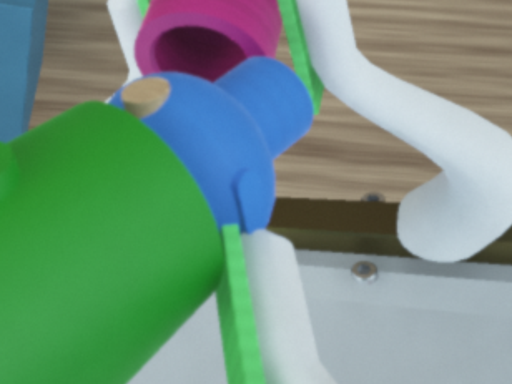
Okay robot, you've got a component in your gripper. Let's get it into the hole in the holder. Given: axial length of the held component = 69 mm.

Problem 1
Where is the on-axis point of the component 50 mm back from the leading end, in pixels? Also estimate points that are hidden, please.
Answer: x=39, y=273
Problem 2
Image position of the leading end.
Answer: x=276, y=95
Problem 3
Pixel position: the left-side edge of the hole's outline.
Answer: x=153, y=51
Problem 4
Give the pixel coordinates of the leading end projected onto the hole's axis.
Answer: x=194, y=84
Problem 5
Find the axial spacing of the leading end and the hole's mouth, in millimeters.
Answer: 5 mm
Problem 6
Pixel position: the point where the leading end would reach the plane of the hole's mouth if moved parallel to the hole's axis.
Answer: x=280, y=74
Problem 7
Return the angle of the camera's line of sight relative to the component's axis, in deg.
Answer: 51°
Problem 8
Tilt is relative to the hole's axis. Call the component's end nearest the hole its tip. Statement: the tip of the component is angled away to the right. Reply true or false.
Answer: true
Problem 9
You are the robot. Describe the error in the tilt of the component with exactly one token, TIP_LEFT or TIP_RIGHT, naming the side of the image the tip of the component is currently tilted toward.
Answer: TIP_RIGHT
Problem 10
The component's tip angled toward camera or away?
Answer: away
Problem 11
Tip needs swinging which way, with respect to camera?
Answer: Toward the camera.
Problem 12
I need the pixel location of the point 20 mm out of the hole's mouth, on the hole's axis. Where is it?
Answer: x=172, y=154
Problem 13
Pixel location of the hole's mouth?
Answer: x=200, y=64
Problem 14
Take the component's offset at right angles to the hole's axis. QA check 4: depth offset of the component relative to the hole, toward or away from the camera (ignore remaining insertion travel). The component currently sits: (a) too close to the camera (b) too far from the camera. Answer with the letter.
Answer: a
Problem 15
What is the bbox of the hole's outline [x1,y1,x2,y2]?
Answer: [153, 28, 248, 97]
